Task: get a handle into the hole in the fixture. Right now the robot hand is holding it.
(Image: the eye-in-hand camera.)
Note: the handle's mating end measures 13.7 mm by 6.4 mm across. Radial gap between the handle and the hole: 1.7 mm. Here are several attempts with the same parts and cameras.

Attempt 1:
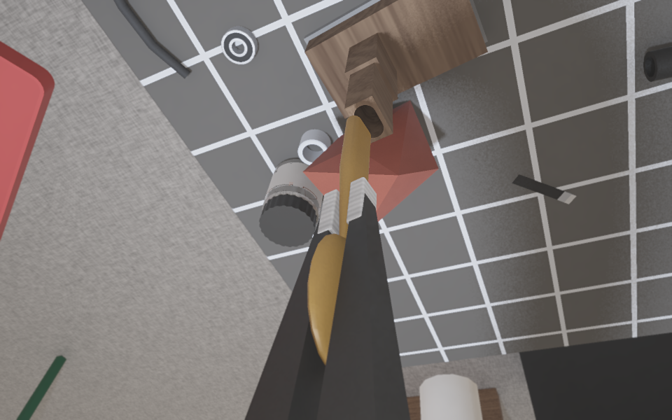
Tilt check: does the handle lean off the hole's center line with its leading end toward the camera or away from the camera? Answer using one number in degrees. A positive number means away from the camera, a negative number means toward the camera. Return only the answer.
0
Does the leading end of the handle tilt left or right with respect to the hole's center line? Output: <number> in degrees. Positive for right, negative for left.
0
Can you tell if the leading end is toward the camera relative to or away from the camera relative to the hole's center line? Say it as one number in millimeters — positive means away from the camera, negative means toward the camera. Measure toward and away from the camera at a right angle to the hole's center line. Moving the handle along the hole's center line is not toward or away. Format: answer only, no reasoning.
-4.1
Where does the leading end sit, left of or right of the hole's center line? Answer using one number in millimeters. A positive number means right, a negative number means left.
-4.1

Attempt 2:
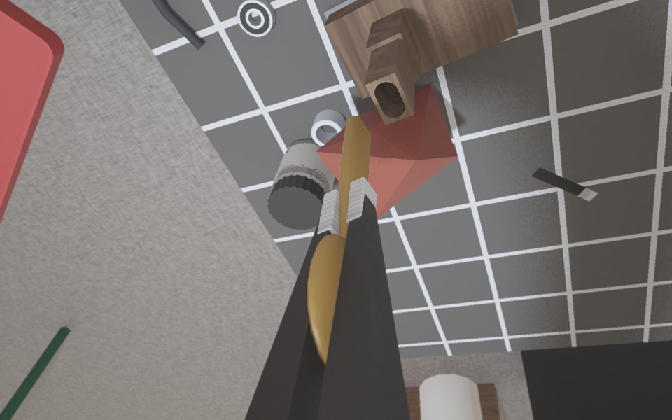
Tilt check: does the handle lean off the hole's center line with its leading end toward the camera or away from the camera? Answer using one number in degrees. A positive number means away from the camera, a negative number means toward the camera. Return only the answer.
2
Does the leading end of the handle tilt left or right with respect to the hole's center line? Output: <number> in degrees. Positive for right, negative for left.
-3
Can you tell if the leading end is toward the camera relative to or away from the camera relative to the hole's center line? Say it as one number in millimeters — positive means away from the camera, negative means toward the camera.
8.8
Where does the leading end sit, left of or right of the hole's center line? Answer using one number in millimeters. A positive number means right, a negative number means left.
-11.2

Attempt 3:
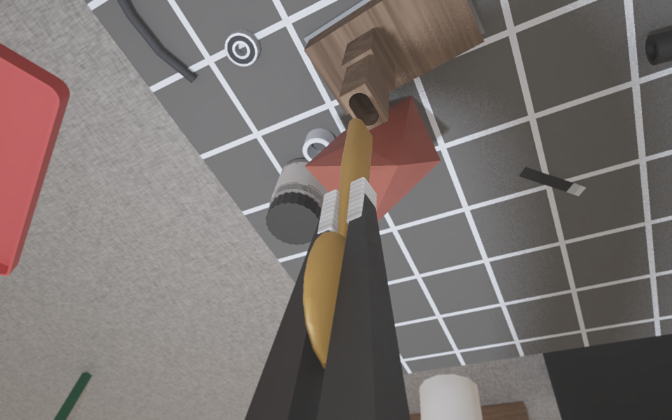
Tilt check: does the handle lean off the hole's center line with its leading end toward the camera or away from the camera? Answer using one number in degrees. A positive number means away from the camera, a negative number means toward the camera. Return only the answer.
0
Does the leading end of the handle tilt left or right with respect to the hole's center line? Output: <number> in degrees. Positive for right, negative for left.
0
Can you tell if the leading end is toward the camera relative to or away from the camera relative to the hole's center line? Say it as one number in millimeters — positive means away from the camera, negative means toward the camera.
0.0
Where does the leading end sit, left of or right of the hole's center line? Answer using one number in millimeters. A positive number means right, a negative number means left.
0.0
